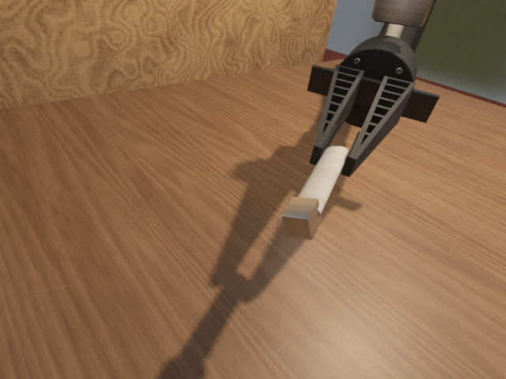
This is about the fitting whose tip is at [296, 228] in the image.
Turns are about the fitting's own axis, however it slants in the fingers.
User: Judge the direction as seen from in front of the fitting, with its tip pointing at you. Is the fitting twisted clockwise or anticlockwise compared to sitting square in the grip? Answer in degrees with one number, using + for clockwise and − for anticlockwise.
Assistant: -21
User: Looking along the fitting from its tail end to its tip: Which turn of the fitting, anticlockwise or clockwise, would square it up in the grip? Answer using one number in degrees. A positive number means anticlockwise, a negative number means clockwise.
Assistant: 21
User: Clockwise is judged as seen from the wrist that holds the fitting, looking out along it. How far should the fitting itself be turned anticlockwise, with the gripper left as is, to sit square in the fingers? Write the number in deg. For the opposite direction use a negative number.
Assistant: 21
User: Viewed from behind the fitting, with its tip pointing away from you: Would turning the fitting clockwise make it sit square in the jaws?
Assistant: no
